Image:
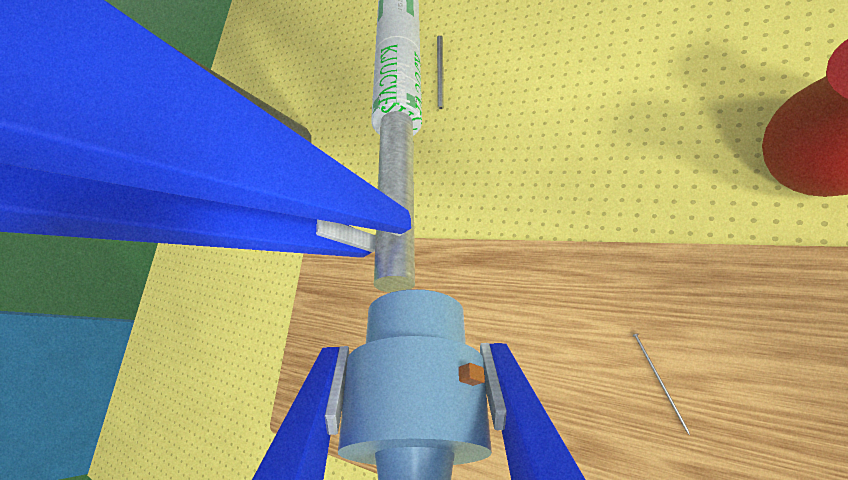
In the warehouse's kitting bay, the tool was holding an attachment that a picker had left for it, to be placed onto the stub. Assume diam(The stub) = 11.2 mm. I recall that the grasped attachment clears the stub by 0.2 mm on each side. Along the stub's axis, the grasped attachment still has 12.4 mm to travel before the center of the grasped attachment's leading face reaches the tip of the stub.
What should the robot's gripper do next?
Tilt the attachment's rear end 6° away from the camera, pivoting on its leading end. Shift the attachment 5.4 mm left and 12.2 mm away from the camera. Then push it straight on.
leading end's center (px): (415, 312)
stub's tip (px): (394, 284)
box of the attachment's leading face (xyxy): [368, 288, 463, 331]
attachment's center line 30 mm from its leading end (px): (414, 457)
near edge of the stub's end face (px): (393, 275)
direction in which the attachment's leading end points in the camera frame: [0.00, -0.80, 0.60]
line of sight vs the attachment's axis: 64°
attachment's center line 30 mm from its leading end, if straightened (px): (417, 459)
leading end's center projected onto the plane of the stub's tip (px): (415, 264)
